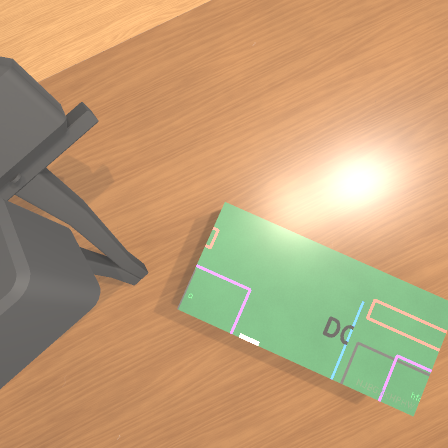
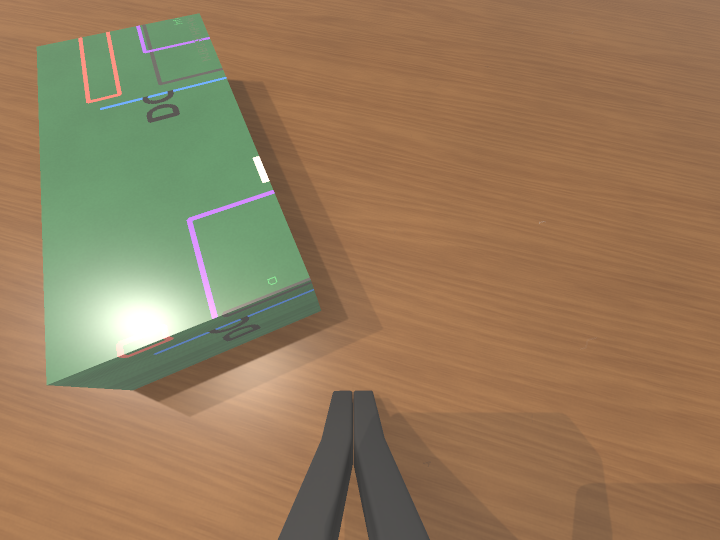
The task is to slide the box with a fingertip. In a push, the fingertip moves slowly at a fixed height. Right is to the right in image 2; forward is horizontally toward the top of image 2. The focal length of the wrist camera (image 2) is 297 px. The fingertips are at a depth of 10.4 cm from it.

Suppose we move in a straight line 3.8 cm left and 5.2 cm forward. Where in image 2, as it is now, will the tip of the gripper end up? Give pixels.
(262, 267)

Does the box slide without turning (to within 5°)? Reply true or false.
true

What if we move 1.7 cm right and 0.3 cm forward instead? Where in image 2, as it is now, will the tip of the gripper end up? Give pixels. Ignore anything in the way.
(401, 395)

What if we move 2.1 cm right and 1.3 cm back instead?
(415, 448)
